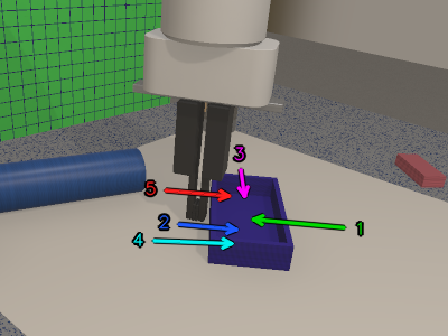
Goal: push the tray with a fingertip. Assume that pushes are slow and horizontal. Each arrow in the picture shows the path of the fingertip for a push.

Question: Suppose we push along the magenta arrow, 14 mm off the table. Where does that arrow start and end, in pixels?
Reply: From (240, 169) to (244, 196)

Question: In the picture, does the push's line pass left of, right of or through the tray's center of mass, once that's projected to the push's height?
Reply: Through it

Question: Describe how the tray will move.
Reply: It slides along with almost no turn.
